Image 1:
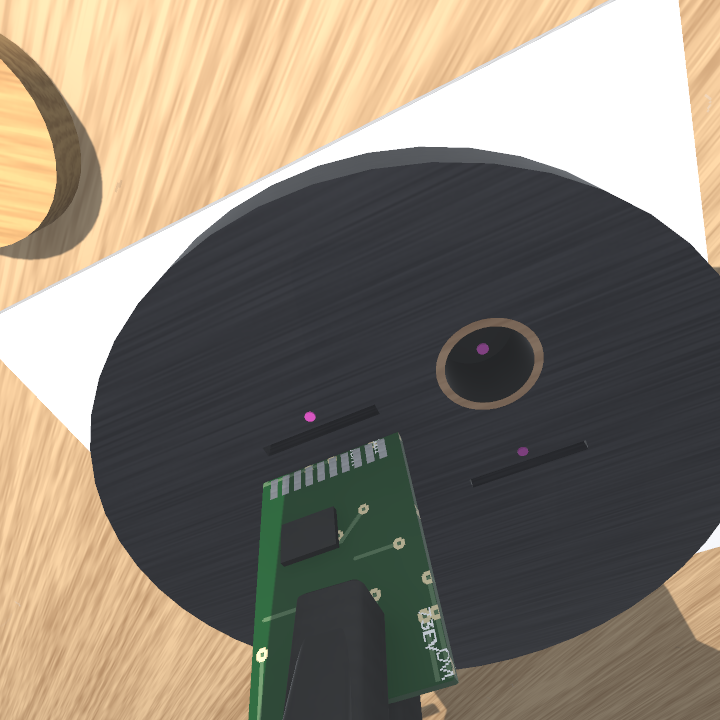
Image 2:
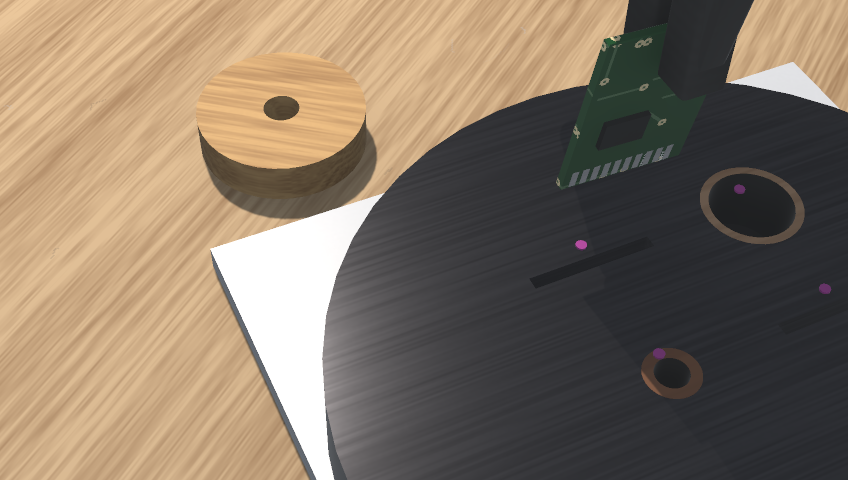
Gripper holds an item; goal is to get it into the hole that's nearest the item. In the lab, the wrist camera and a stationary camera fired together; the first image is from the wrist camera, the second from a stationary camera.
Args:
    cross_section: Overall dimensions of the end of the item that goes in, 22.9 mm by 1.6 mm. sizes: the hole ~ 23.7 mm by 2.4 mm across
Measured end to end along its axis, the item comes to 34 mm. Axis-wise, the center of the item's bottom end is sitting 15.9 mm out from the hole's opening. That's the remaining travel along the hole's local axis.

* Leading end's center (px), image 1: (331, 460)
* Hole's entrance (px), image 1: (320, 431)
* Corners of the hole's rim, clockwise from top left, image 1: (262, 448), (374, 404), (379, 414), (268, 456)
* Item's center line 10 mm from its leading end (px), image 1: (335, 514)
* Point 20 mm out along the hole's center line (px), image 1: (313, 512)
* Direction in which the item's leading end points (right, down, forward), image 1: [-0.10, -0.59, 0.80]
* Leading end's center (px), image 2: (618, 169)
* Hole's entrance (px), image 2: (592, 262)
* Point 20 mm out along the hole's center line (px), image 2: (609, 182)
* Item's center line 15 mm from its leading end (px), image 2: (641, 110)
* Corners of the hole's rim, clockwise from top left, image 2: (529, 278), (647, 236), (654, 245), (535, 288)
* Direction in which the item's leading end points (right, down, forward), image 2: [-0.11, 0.56, 0.82]
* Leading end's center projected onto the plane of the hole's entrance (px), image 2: (604, 232)
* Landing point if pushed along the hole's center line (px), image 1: (333, 400)

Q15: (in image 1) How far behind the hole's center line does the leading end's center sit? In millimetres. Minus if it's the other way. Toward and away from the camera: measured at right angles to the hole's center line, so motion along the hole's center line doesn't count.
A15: -7

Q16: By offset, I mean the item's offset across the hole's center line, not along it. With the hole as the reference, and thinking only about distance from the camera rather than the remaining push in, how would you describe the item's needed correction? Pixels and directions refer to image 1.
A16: Further from the camera

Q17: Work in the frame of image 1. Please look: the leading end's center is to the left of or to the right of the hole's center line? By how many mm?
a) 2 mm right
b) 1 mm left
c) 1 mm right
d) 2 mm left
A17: a

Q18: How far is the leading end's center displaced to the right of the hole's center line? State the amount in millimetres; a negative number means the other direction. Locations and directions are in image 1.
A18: 2

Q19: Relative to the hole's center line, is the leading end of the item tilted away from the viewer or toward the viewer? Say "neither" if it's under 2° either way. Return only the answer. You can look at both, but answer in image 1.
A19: Toward

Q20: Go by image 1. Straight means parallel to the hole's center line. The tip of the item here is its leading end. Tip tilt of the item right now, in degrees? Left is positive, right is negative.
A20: +5°

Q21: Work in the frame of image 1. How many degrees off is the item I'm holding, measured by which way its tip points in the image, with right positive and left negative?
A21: -5°

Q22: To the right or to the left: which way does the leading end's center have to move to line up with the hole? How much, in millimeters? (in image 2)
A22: 1 mm left

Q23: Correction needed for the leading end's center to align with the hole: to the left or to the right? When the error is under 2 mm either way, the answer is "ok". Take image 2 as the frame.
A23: ok
